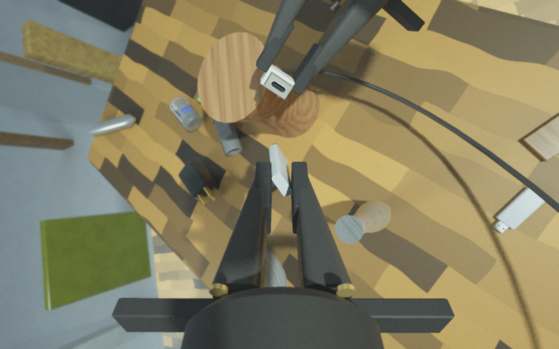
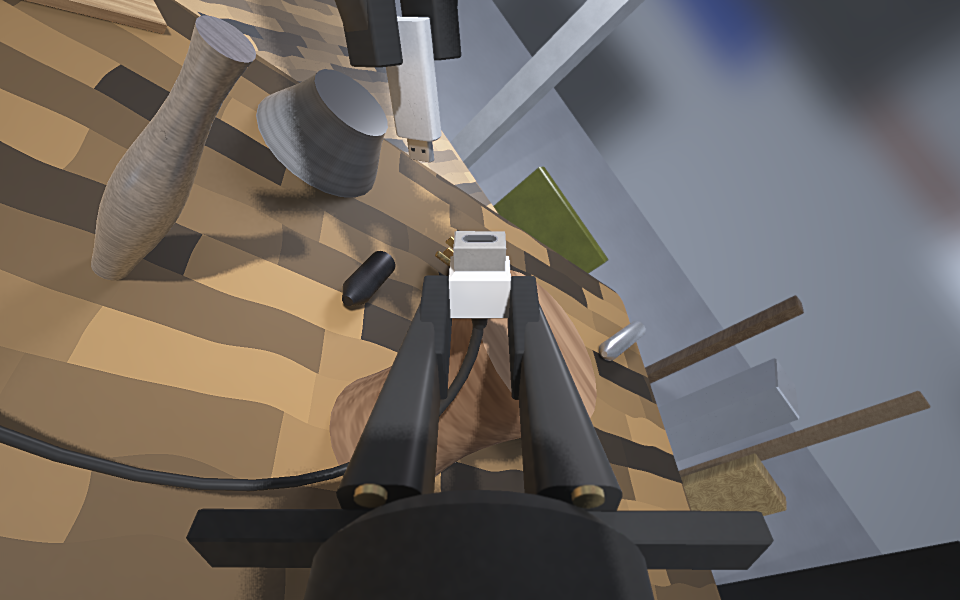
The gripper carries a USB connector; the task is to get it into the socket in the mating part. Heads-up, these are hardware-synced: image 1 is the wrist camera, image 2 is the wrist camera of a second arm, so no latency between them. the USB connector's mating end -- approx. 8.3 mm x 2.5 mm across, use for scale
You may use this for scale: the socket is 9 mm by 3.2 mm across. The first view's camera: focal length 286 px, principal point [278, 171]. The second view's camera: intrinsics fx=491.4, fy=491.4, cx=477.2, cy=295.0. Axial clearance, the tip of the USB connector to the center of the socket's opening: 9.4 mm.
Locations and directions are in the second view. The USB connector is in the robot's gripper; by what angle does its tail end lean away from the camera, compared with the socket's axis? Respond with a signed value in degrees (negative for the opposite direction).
2
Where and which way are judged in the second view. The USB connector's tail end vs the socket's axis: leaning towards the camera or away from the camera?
Away
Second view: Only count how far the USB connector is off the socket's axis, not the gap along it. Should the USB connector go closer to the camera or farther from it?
Closer
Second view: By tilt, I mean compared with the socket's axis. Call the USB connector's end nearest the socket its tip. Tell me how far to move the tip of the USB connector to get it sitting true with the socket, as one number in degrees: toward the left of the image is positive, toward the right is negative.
3°
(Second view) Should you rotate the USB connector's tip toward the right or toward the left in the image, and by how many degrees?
Toward the left, 3°
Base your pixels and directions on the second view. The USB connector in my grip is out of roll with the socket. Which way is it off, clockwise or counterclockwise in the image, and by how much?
Clockwise, by 27°.
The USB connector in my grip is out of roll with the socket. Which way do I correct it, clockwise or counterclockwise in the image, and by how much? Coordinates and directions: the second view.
Counterclockwise, by 27°.
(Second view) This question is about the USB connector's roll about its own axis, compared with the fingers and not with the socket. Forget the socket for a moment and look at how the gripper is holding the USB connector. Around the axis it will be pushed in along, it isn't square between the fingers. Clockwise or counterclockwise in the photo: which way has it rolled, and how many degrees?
counterclockwise, 29 degrees
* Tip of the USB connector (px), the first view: [277, 148]
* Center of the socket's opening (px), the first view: [278, 87]
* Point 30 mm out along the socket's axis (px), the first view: [281, 101]
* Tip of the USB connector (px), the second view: [422, 159]
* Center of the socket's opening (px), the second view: [479, 238]
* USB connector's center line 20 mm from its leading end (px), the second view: [412, 89]
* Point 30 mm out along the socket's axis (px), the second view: [480, 128]
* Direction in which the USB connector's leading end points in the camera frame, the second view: [0.05, 0.78, 0.62]
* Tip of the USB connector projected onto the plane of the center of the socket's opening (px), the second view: [424, 188]
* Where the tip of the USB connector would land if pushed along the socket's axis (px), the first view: [276, 142]
